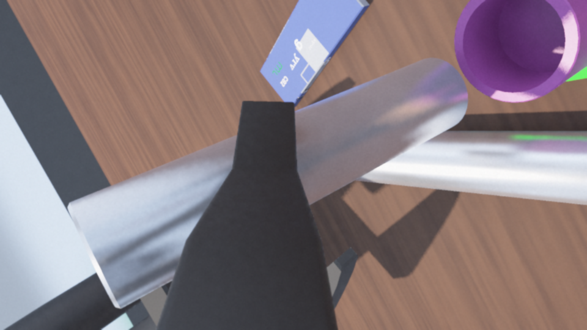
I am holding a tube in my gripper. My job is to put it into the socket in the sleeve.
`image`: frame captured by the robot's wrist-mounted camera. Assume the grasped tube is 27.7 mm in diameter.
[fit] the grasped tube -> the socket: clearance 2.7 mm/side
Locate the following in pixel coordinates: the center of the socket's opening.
(509,44)

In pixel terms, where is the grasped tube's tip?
(434,94)

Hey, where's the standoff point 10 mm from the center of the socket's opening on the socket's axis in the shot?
(493,52)

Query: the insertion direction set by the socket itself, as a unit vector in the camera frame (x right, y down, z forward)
[0.77, -0.41, 0.49]

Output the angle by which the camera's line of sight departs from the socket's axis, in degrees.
29.3°

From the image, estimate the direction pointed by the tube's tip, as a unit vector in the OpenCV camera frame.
[0.80, -0.39, 0.45]

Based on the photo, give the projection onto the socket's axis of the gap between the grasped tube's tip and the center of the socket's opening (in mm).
9 mm

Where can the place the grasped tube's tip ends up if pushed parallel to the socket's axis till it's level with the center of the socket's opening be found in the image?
(448,86)

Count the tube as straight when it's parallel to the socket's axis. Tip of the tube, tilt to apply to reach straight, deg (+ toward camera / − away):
-2.2°

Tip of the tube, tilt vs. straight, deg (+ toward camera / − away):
2.2°

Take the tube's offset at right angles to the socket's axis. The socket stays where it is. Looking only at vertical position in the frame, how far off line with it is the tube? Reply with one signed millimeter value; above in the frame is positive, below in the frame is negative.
-3 mm

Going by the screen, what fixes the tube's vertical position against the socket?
Bring it higher

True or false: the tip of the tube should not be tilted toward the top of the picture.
False

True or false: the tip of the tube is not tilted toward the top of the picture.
True

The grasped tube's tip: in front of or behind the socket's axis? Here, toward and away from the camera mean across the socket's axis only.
Behind

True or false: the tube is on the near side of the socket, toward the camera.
False
